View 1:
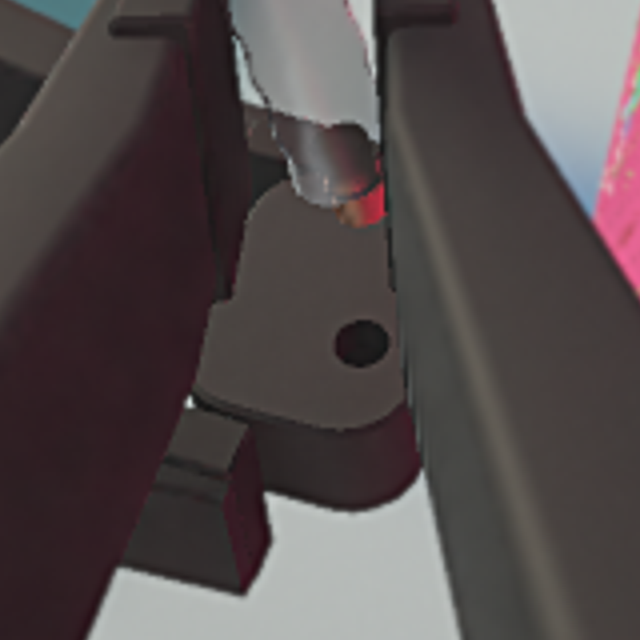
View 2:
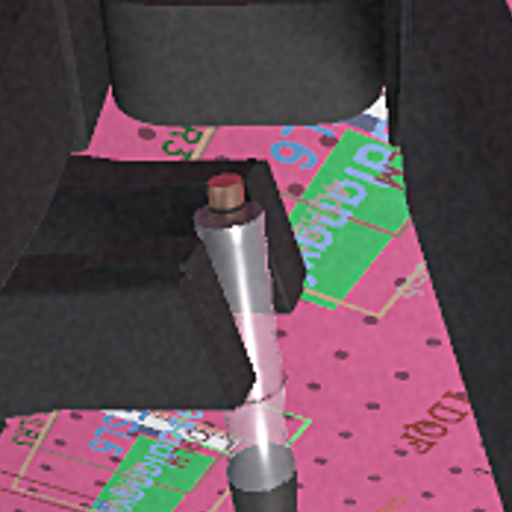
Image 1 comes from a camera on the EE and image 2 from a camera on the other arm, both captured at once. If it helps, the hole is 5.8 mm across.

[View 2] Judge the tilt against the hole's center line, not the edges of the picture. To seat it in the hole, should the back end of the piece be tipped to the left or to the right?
left
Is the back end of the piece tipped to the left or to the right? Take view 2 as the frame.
right
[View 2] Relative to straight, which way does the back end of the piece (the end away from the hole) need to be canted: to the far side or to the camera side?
Far side
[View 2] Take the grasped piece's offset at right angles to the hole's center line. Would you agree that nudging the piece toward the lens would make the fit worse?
No
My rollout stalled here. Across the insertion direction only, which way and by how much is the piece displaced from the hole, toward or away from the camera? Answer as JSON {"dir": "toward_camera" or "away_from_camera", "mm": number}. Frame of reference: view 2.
{"dir": "away_from_camera", "mm": 2.1}
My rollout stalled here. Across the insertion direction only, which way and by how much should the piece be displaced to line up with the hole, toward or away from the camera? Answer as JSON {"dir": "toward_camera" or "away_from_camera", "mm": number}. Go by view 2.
{"dir": "toward_camera", "mm": 2.1}
